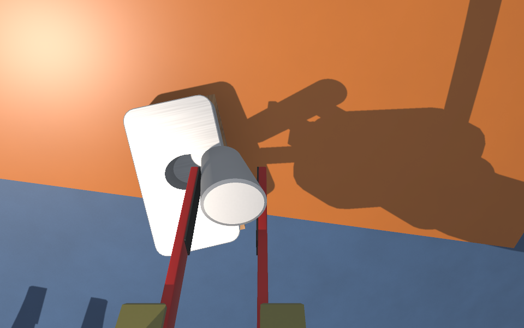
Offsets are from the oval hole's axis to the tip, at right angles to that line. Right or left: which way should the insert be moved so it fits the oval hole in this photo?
left

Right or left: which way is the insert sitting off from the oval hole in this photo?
right

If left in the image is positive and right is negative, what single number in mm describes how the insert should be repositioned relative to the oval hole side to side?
+20.5 mm

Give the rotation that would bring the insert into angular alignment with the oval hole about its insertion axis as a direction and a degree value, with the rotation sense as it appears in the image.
anticlockwise 12 deg

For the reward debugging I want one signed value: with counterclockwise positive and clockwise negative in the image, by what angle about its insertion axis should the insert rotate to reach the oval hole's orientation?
12°

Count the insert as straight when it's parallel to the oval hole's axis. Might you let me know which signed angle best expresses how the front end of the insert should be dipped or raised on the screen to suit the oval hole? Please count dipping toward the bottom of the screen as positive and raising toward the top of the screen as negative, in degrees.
+6°

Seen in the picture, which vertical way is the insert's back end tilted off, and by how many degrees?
Down, 6°

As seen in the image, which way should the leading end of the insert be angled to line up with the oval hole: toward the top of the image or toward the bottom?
bottom

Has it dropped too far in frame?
No

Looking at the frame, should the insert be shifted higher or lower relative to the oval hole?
Lower

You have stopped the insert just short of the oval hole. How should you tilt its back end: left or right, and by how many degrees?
Left, 6°

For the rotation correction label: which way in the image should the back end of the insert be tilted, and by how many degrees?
Left, 6°

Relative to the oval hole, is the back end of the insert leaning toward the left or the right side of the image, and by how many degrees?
Toward the right side, 6 degrees
